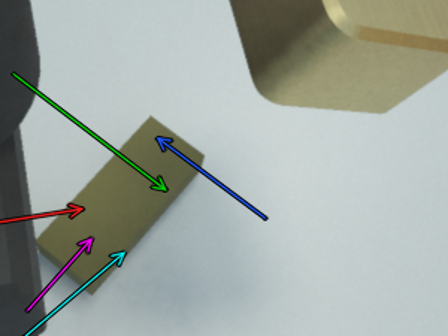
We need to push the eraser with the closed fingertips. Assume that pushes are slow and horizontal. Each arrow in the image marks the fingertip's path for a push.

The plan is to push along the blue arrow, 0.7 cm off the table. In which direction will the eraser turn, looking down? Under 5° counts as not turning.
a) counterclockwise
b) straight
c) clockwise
a

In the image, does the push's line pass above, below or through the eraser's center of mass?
Above it

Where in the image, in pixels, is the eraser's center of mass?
[121, 203]

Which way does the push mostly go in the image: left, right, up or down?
left

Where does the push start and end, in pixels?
From [265, 218] to [157, 138]
